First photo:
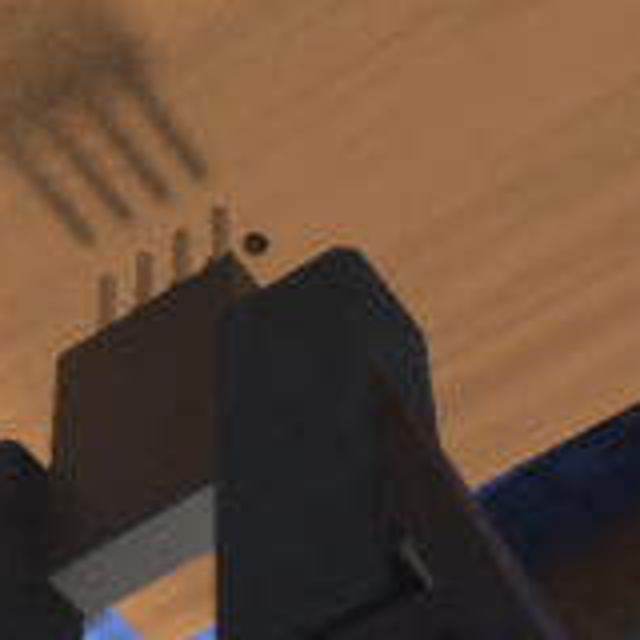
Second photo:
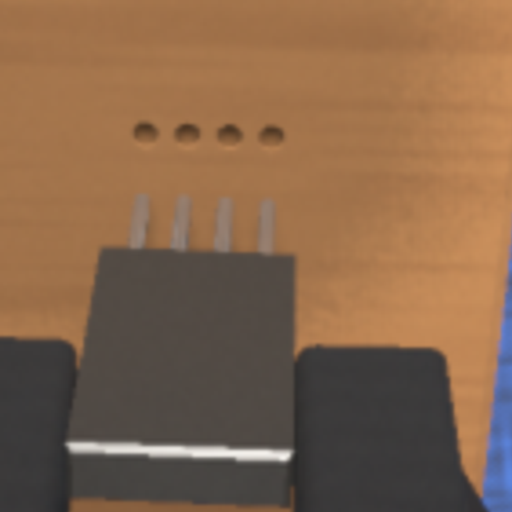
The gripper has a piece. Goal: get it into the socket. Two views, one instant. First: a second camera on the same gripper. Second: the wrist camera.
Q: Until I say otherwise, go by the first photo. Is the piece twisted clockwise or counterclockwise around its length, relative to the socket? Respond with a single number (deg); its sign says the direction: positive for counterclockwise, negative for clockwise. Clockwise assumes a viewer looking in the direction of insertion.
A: 0
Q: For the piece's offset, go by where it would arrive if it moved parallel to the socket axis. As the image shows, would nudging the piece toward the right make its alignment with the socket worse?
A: No
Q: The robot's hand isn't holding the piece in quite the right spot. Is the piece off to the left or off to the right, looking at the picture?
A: It's off to the left.
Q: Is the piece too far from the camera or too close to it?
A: Too close to the camera, by 3 mm.
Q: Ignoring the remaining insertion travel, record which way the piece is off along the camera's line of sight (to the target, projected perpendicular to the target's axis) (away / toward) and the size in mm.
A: Toward, 3 mm
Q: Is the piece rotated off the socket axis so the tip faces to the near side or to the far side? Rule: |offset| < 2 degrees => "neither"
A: neither
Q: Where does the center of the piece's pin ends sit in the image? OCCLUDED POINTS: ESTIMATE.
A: [163, 247]
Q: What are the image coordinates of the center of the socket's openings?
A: [199, 276]
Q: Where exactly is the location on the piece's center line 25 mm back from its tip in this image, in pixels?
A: [162, 533]
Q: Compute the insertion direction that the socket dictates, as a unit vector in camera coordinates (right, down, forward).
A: [0.00, -0.50, 0.87]
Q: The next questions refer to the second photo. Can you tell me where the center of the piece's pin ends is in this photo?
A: [204, 202]
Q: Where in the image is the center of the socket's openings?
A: [208, 136]
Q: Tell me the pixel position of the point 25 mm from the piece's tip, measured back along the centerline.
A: [179, 469]
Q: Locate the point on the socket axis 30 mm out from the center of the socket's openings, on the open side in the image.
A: [196, 455]
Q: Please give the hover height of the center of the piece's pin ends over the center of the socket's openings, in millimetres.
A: 2 mm
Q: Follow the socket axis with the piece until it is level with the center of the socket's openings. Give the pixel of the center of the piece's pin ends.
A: [205, 187]
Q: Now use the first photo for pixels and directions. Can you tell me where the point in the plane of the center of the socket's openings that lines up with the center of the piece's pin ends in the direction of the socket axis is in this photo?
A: [164, 230]
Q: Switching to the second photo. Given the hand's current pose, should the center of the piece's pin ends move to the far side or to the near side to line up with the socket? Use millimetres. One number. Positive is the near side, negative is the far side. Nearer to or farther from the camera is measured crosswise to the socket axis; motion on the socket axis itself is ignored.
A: 4
